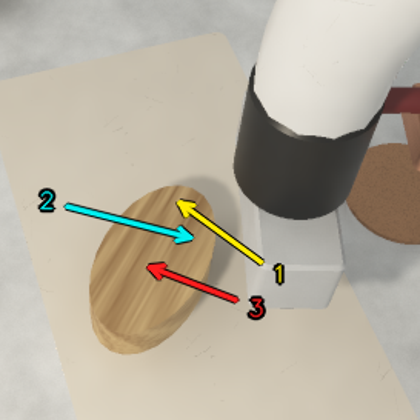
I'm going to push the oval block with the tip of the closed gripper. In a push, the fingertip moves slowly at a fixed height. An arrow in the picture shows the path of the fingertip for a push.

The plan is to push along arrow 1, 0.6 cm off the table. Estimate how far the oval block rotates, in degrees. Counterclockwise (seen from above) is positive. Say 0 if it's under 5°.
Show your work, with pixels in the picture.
The push goes from (261, 262) to (180, 203).
In the picture, it goes mostly left.
The center of mass is at (152, 267). Projected to the push's height, it's at (152, 275).
The push's line passes above the center of mass.
Pushing left, above the center of mass, turns it counterclockwise.
Answer: 32
